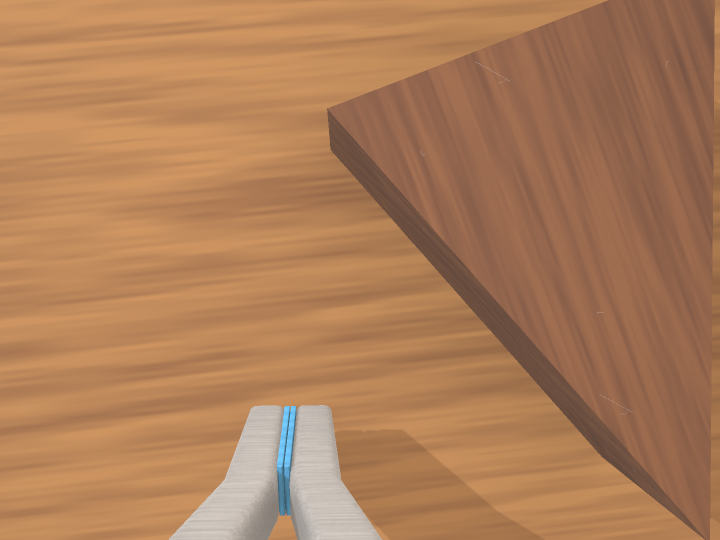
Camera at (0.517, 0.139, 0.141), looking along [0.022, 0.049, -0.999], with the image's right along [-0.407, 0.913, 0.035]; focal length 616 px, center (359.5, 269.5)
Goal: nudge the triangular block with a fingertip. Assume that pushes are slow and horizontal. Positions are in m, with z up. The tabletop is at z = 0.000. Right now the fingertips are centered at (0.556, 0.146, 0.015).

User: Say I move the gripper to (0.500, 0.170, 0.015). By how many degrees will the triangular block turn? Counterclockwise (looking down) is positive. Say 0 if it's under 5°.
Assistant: 0

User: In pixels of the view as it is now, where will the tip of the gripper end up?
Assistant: (509, 234)
